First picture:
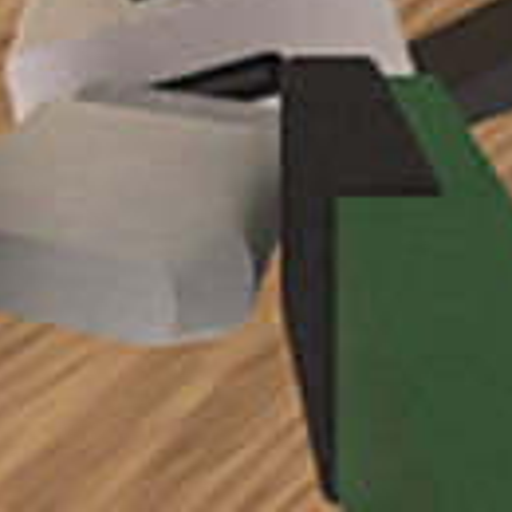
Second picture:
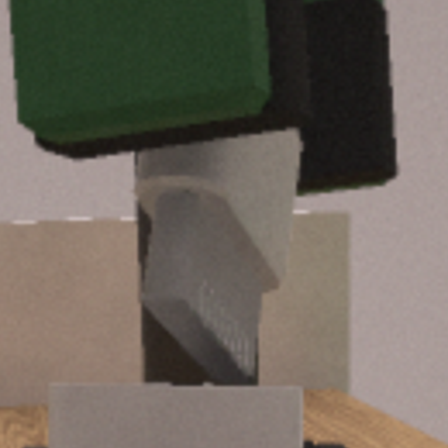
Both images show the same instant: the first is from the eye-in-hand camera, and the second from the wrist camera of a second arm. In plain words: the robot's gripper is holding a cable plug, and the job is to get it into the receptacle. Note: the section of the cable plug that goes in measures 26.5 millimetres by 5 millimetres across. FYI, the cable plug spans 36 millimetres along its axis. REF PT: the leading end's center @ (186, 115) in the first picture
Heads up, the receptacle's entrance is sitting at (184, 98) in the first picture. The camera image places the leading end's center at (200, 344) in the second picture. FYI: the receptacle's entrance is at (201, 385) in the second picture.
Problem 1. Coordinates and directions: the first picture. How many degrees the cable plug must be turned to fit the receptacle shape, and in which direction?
16° counterclockwise

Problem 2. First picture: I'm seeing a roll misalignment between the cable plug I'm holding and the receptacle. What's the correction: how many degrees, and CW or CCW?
16° CCW
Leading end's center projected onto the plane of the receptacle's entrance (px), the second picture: (200, 385)
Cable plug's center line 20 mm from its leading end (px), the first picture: (128, 196)

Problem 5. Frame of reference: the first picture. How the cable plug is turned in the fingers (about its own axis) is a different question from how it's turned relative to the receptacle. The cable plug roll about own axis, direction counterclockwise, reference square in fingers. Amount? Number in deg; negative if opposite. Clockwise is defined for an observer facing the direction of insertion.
0
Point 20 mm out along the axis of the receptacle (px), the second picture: (202, 198)

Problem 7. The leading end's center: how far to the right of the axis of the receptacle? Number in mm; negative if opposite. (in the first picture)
0

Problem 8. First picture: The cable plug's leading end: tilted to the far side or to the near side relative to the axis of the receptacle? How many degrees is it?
Far side, 2 deg

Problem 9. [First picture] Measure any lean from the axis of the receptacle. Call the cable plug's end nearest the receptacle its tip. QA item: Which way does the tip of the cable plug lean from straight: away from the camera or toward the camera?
The tip leans 2° away from the camera.
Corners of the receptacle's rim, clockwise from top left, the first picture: (72, 107), (283, 45), (296, 90), (84, 151)
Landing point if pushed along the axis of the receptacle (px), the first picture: (184, 99)

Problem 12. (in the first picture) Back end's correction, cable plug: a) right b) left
a

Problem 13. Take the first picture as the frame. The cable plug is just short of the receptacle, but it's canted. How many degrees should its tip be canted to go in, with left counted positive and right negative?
+19°
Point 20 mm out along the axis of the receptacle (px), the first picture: (191, 180)
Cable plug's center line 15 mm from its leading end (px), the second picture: (217, 217)
